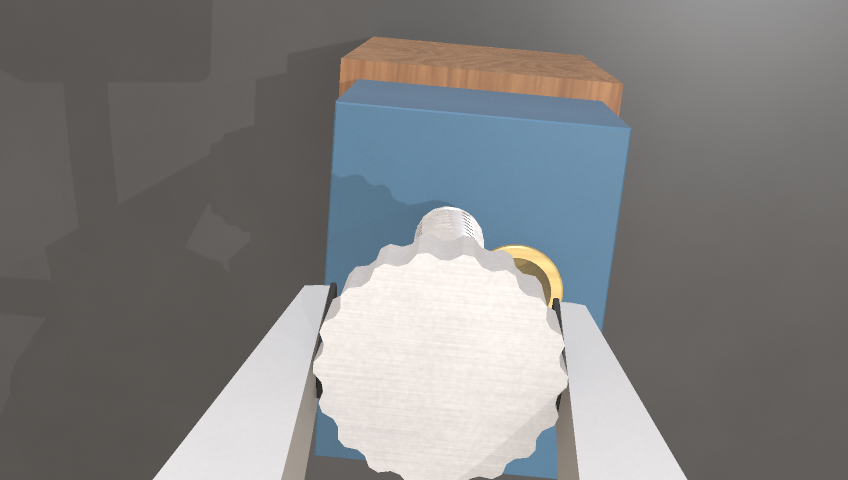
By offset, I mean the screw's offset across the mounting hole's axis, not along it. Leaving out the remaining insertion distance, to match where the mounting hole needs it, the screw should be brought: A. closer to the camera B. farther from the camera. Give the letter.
B

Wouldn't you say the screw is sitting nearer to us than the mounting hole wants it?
Yes

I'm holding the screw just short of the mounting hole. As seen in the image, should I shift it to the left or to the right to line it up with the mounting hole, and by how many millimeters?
To the right, 14.6 mm

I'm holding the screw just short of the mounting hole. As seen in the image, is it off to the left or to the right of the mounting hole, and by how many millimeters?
To the left, 14.6 mm
